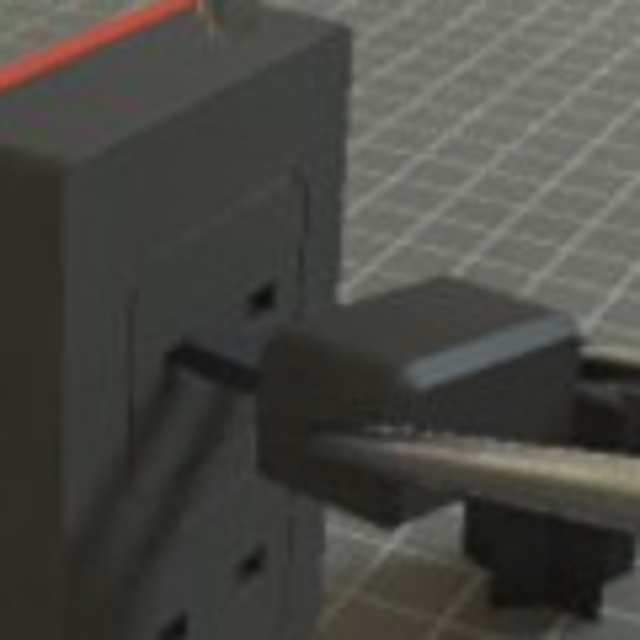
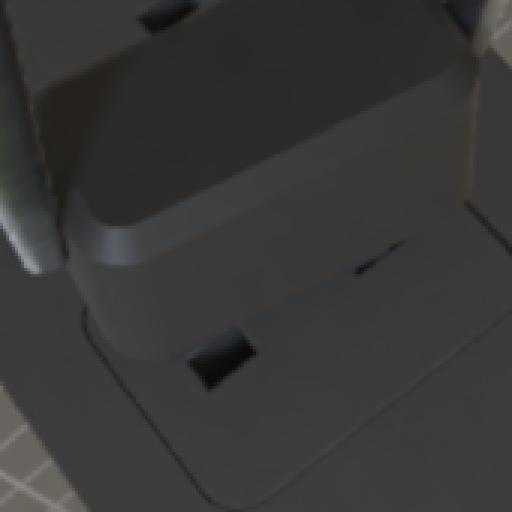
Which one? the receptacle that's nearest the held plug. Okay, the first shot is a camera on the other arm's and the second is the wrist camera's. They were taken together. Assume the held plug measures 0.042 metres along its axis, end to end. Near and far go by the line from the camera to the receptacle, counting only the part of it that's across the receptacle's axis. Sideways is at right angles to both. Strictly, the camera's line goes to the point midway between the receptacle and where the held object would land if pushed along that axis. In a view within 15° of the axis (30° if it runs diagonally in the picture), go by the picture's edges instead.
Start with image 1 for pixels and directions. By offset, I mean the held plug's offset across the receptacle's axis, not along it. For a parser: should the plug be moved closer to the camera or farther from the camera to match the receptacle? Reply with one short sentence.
It should be moved closer to the camera.

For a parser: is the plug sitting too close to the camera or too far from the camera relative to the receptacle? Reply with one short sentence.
It is too far from the camera.

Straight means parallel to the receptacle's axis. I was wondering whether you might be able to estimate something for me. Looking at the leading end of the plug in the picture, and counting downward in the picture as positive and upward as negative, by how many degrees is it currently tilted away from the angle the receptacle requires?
-3°

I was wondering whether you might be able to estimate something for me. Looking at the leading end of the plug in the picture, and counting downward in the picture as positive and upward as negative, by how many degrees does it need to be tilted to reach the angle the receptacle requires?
+3°

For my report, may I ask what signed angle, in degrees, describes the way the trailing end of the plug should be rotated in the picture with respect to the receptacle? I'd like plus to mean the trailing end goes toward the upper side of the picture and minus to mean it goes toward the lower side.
+3°

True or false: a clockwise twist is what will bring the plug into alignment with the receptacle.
False

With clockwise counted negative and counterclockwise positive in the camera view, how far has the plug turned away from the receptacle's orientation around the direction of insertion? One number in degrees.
-7°

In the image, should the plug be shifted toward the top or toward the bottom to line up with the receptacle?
Toward the bottom

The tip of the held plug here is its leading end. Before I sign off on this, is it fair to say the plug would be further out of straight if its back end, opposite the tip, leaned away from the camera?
No

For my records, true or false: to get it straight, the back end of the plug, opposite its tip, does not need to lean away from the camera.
False
